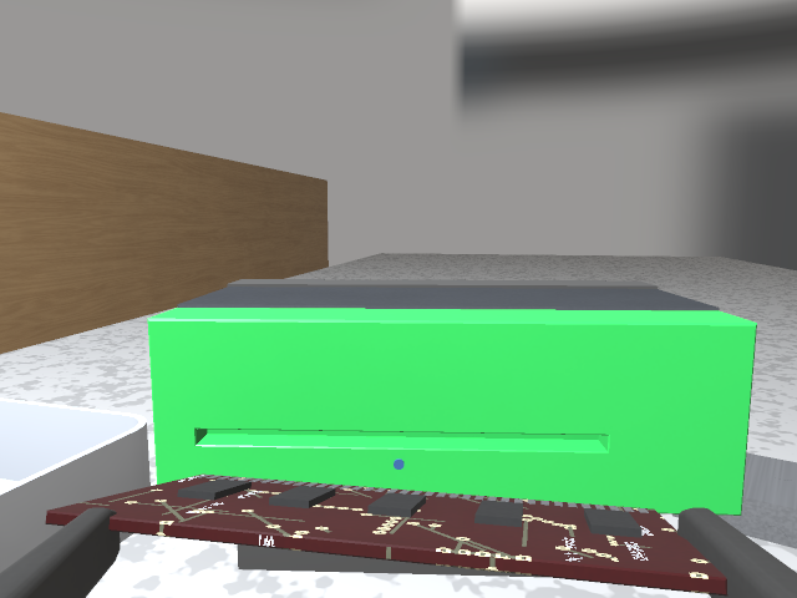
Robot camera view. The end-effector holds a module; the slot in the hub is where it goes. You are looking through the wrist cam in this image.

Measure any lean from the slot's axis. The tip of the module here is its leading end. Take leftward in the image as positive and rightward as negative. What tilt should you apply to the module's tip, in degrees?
12°
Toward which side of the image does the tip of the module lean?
Right
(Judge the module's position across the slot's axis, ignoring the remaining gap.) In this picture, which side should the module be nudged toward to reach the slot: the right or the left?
It should be nudged toward the left.
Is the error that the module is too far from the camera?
Yes
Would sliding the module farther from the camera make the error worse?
Yes
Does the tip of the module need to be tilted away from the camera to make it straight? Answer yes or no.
no
